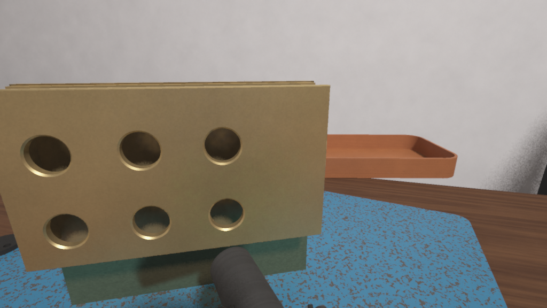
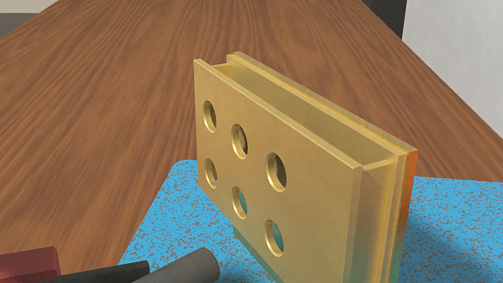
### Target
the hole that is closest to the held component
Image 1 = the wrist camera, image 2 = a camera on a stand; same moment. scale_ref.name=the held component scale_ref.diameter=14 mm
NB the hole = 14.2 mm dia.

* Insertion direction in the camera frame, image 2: [0.88, -0.20, 0.43]
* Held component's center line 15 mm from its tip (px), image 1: x=247, y=297
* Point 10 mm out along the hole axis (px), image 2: x=251, y=245
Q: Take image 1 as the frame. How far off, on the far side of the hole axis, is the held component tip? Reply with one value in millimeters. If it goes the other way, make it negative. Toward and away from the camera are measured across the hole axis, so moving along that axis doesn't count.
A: 2.5
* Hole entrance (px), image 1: x=226, y=214
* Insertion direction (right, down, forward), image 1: [-0.21, -0.30, 0.93]
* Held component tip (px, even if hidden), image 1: x=230, y=264
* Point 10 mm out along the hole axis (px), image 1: x=228, y=227
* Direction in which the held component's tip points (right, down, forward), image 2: [0.73, -0.28, 0.62]
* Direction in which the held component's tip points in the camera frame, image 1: [-0.44, -0.27, 0.86]
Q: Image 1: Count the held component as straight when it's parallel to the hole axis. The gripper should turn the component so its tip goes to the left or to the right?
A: So the tip goes to the right.
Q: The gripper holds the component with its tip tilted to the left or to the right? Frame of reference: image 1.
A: The tip is tilted to the left.
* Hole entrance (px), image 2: x=273, y=238
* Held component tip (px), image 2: x=209, y=263
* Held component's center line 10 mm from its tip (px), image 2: x=188, y=275
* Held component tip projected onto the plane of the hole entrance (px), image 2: x=273, y=243
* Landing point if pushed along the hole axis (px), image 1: x=226, y=220
